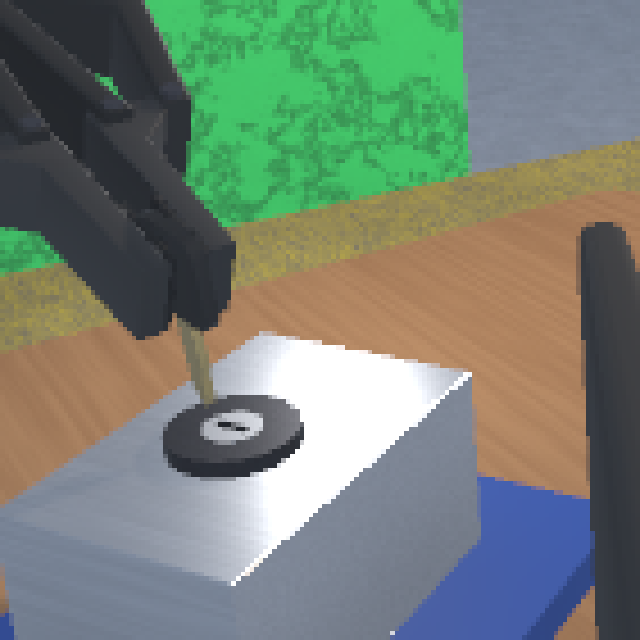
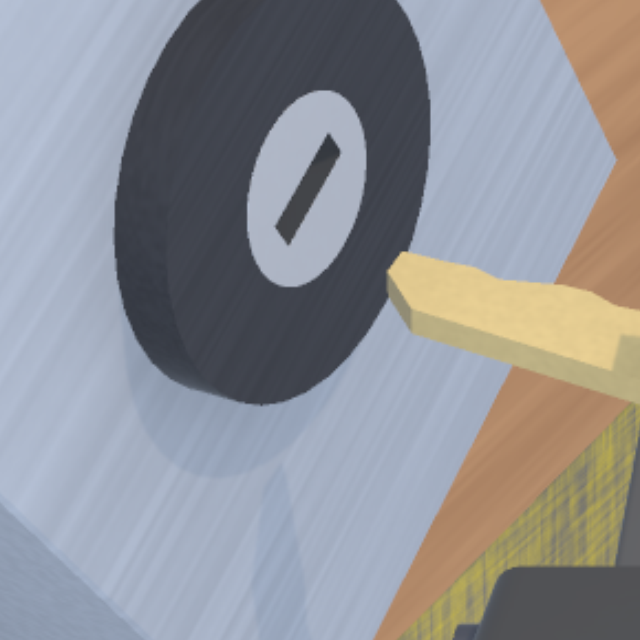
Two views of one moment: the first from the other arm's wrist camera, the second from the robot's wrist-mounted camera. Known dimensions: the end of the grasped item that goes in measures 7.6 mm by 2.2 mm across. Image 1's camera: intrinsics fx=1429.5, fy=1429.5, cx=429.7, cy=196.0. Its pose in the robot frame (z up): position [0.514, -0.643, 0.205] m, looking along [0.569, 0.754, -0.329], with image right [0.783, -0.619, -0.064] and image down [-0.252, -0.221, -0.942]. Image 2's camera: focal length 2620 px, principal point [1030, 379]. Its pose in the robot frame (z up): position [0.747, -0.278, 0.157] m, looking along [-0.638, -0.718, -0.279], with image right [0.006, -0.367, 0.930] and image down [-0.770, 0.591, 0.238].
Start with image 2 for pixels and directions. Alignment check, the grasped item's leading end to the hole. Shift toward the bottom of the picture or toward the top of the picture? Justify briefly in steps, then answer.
Tip at [395, 273], hole at [308, 189]
Gap along the axis ≈ 7.2 mm
Pushed straight in, it lands at [304, 249]
Its miss has a component of 59.6 px toward the bottom of the picture
Scale that way ≈ 14.7 px/mm
Offset = 59.6 / 14.7 = 4.1 mm
Answer: Up
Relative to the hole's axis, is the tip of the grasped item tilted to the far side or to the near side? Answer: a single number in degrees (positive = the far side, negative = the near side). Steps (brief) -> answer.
Tip at [395, 273]
10 mm back along its center line: [533, 316]
If it were straight, that would be at [525, 307]
The difference has a component of 12.7 px to the far side
At about 6.93 px/mm, that's 12.7 / 6.93 = 1.8 mm
Its rear end leans asin(1.8 / 10) = 10° that way, so its tip points to the near side
Answer: -10
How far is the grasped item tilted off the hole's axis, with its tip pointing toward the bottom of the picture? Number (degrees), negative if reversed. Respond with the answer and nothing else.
-3
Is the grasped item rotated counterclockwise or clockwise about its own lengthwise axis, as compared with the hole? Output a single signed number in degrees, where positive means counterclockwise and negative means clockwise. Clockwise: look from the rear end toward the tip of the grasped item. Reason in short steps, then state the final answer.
Across its tip, its midline runs from [394, 261] to [395, 285]
Matched to the hole, that would run from [392, 265] to [398, 281]
So it's rolled about 21° clockwise
Answer: -21
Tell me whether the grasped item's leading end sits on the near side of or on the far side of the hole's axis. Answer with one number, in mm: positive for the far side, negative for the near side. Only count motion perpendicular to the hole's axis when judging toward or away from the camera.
1.4
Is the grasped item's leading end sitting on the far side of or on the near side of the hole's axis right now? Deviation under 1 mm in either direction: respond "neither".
Far side
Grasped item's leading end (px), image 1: [209, 400]
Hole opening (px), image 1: [232, 426]
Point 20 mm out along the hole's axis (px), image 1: [222, 342]
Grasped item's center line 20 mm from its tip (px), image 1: [190, 323]
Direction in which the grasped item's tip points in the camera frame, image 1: [0.12, 0.86, 0.49]
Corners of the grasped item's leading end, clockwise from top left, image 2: [402, 250], [402, 275], [387, 296], [387, 271]
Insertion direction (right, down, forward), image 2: [-0.93, -0.24, 0.28]
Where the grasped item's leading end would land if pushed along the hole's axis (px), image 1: [212, 430]
